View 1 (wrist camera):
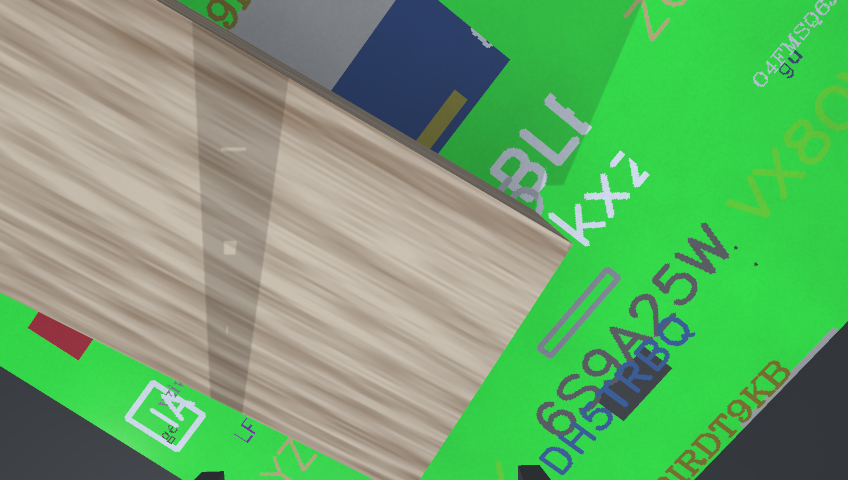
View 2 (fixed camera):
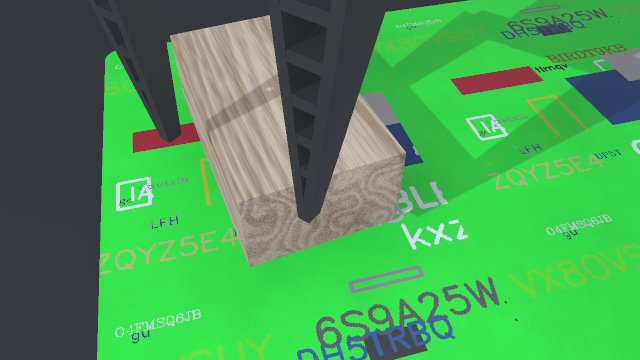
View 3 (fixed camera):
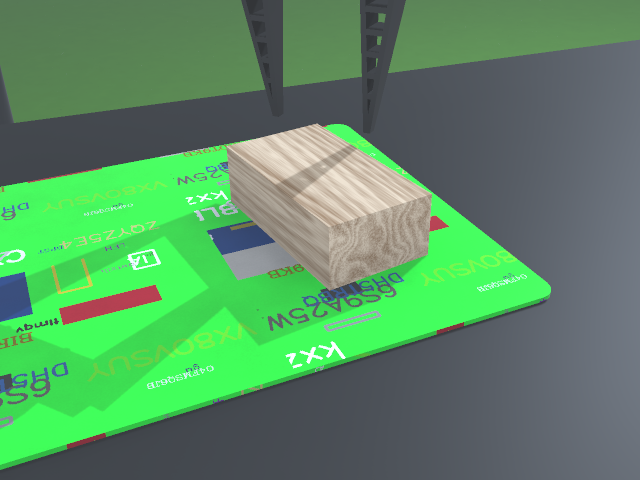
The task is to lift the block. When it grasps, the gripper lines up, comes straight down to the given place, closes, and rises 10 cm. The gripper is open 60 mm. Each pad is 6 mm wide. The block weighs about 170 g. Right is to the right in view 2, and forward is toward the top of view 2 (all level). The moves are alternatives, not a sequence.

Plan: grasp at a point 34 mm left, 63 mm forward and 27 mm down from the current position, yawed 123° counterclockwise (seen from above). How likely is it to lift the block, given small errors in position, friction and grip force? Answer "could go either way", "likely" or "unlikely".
unlikely

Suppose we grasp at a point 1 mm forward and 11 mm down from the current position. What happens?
It slips out as the fingers close.

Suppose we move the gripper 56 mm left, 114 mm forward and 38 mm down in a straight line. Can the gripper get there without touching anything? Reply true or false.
false
